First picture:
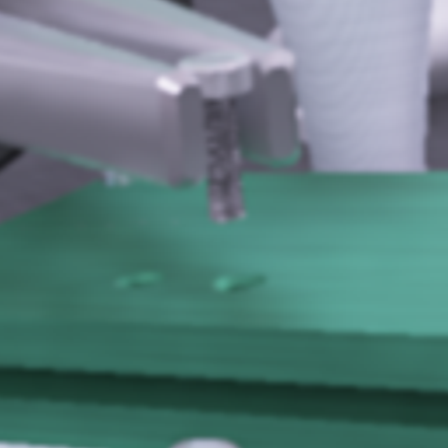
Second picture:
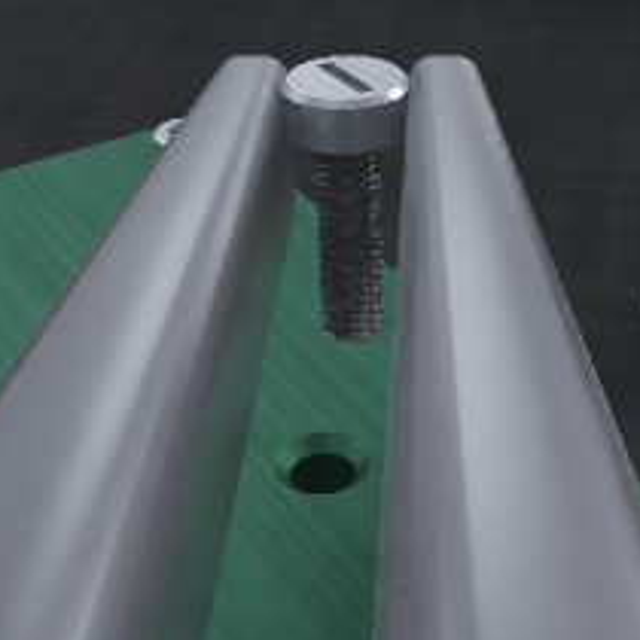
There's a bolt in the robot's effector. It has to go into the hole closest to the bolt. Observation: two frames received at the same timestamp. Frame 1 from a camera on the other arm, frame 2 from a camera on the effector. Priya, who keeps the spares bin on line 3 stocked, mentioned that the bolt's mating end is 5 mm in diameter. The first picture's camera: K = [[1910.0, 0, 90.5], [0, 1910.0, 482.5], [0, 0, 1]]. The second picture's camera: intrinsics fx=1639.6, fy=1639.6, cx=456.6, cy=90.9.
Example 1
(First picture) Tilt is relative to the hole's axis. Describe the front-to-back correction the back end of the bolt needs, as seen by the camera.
Leaning away from the camera
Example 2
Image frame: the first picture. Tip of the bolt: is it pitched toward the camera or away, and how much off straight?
Away, 3°
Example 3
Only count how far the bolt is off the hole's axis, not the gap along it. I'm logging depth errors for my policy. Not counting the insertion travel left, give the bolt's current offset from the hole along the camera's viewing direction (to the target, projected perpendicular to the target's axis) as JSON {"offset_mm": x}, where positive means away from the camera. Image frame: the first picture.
{"offset_mm": -4.3}
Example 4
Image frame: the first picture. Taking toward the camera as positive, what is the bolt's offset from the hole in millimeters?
4.3 mm
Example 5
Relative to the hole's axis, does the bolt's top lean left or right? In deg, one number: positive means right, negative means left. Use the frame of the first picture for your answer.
1
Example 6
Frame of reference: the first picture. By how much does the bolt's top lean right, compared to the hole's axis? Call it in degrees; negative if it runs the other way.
1
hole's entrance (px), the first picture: x=239, y=282
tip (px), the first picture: x=227, y=217
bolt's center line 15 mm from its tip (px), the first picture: x=217, y=106
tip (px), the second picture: x=352, y=328
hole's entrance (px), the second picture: x=322, y=462
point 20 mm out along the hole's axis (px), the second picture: x=312, y=243
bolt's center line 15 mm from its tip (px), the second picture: x=347, y=153
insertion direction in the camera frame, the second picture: [0.00, 0.90, 0.44]
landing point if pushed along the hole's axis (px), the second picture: x=356, y=433
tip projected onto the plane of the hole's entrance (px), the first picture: x=235, y=290
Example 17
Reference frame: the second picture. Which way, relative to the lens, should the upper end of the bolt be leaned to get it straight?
Toward the lens
